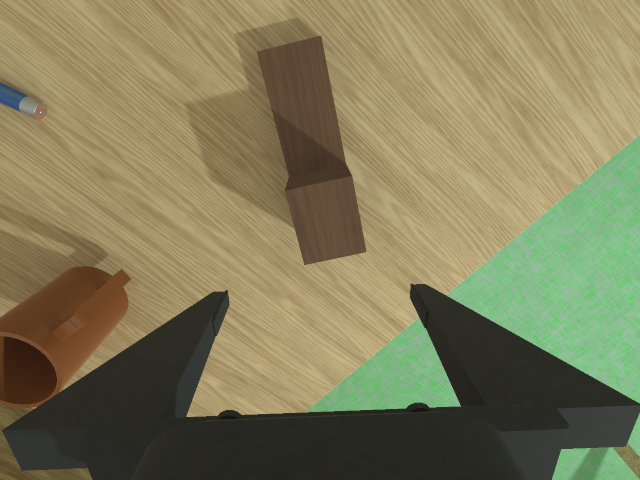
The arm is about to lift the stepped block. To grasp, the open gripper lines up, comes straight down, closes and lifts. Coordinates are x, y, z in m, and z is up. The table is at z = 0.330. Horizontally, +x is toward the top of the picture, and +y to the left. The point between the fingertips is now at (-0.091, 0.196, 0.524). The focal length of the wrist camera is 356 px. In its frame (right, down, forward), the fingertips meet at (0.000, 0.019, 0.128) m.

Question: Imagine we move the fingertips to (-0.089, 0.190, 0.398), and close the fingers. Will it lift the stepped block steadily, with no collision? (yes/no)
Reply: no

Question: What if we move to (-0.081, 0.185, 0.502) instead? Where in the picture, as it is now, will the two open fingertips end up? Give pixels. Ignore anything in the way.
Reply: (266, 245) and (426, 239)

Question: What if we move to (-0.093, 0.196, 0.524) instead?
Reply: (229, 301) and (409, 294)

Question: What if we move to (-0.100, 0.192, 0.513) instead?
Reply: (249, 301) and (412, 294)
